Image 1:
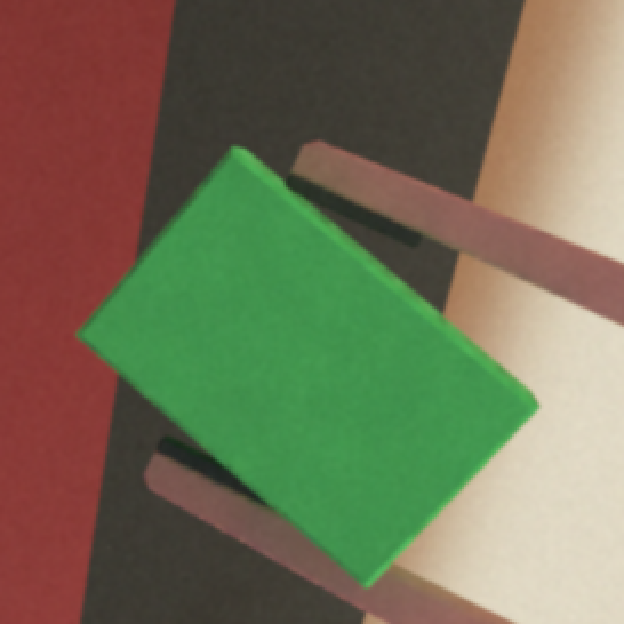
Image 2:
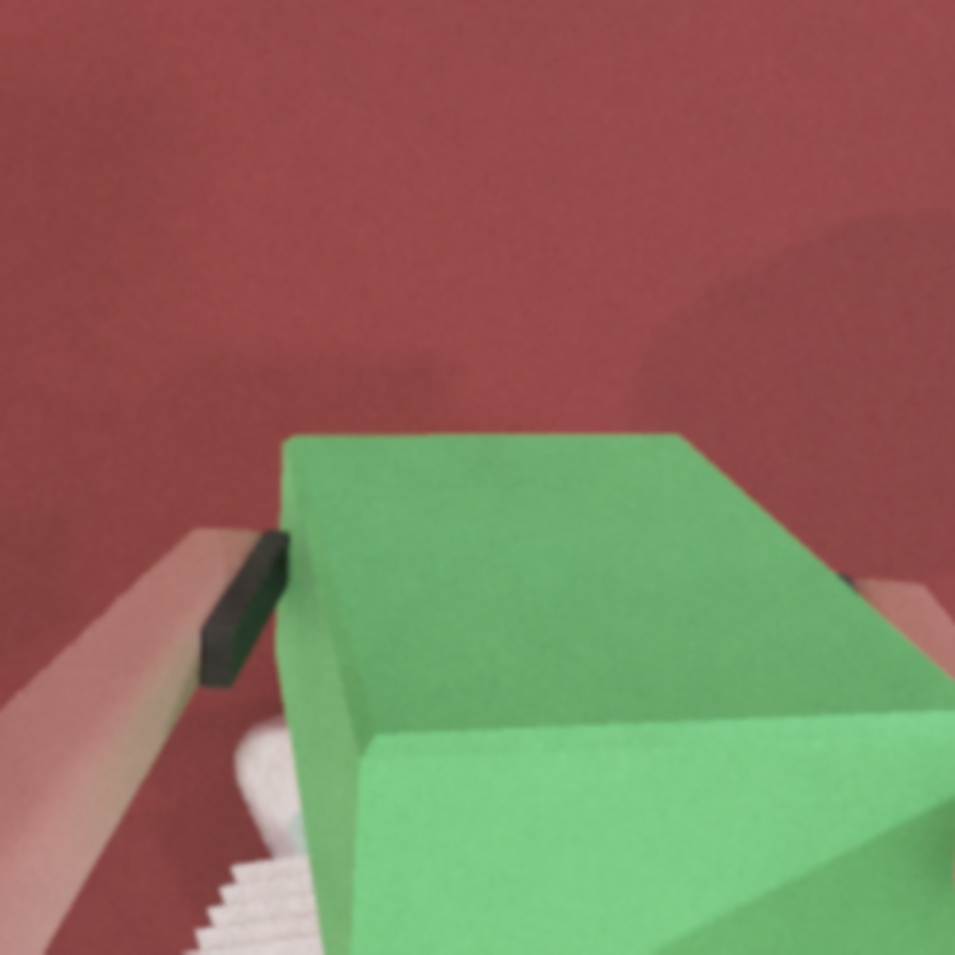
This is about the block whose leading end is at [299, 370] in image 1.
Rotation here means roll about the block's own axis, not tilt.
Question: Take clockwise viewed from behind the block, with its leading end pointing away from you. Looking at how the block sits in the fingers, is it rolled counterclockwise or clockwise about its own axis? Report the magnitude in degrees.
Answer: Counterclockwise, 15 deg
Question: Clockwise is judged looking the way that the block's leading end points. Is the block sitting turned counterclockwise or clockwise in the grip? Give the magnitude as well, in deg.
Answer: Counterclockwise, 15 deg
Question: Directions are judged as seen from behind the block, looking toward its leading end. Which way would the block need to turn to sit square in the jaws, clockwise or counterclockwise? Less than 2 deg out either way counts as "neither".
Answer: Clockwise
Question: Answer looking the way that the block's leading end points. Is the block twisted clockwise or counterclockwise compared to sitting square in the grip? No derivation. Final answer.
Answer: Counterclockwise
